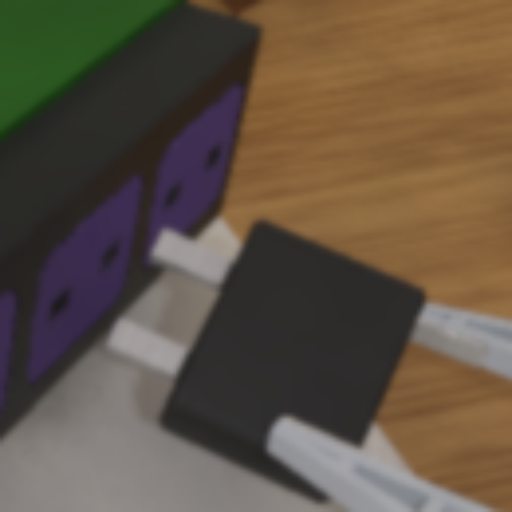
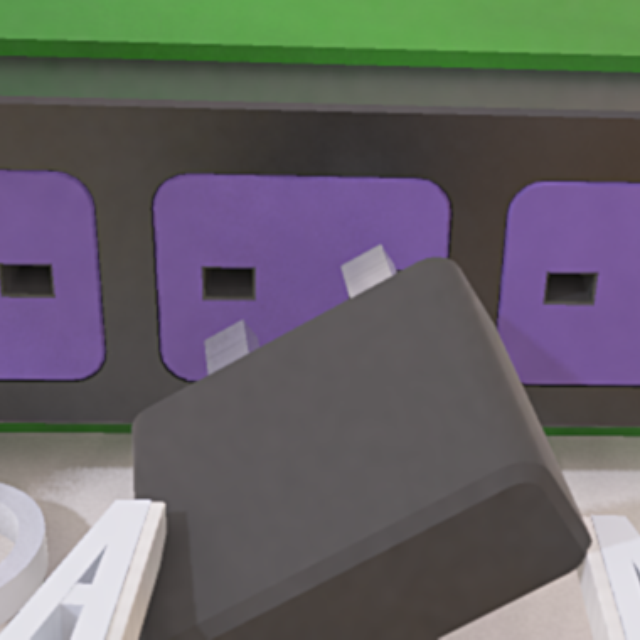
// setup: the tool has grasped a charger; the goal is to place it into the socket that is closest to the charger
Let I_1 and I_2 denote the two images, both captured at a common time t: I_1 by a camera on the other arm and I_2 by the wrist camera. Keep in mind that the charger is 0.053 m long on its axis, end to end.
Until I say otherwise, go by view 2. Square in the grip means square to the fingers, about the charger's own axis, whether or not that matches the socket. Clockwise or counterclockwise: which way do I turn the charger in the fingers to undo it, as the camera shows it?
clockwise
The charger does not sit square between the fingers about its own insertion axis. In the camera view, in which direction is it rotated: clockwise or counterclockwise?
Counterclockwise
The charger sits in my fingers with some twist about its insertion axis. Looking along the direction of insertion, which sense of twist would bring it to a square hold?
Clockwise
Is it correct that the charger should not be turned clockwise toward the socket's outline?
No
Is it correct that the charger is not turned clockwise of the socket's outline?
Yes
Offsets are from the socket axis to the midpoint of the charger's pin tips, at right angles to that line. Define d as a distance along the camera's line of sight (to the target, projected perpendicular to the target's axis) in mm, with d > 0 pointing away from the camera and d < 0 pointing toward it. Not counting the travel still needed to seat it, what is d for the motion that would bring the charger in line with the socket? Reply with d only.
3.1
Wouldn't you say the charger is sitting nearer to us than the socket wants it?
Yes
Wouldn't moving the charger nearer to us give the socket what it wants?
No
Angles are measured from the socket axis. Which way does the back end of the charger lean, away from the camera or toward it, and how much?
Away from the camera, 9 degrees.
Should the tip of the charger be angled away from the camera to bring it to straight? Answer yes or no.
yes
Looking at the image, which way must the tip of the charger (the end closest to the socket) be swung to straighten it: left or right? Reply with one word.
right
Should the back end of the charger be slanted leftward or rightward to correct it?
It should be slanted leftward.
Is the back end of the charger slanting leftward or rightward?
It slants rightward.
